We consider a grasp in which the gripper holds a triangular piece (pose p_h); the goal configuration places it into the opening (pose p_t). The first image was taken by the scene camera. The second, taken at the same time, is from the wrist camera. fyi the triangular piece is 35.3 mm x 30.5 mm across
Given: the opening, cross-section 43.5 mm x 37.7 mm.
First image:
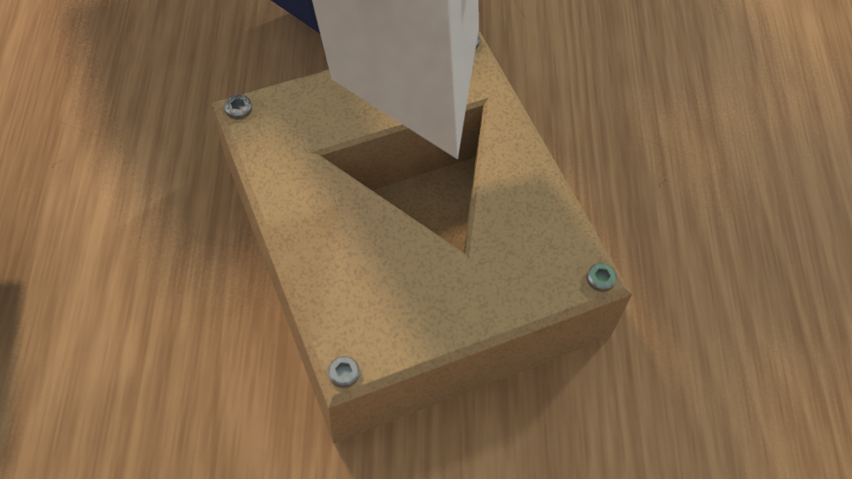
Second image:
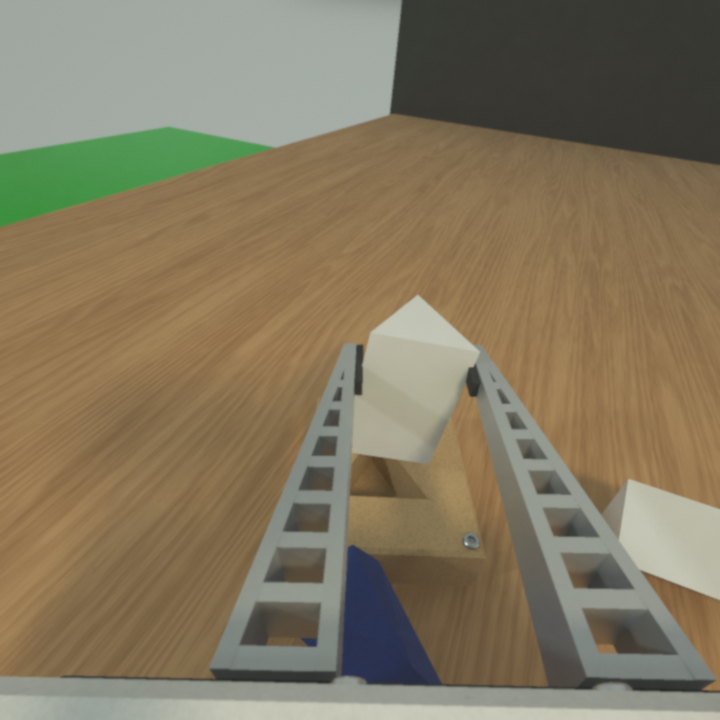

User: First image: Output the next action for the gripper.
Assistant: Swing the triangular piece's upper end 5.8 degrees to the right and 2.6 degrees further from the camera, pivoting on its lower end. Move the triangular piece 3.0 mm nearer to the camera. Then push it straight in.
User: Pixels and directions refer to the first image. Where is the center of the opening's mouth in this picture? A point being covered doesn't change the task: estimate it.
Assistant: [423, 166]
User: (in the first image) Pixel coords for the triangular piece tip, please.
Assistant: [422, 86]
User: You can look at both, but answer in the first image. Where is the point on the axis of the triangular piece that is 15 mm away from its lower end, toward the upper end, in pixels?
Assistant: [417, 42]
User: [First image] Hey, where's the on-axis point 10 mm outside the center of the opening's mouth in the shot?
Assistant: [424, 142]
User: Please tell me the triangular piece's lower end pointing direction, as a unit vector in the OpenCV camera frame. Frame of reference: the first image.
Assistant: [0.06, 0.46, 0.88]
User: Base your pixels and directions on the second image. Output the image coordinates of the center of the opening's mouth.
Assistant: [377, 471]
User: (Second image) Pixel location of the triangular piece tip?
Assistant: [384, 438]
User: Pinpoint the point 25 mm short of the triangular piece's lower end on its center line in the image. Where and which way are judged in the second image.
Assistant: [399, 393]
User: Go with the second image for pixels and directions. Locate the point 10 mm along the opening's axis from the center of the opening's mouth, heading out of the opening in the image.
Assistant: [380, 457]
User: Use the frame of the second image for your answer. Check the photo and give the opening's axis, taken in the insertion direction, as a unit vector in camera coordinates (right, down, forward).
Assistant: [-0.09, 0.79, 0.61]
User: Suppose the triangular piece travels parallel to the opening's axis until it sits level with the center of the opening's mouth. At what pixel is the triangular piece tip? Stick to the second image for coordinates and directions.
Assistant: [378, 477]
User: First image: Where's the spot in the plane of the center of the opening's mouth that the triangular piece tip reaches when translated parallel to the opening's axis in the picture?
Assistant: [418, 155]
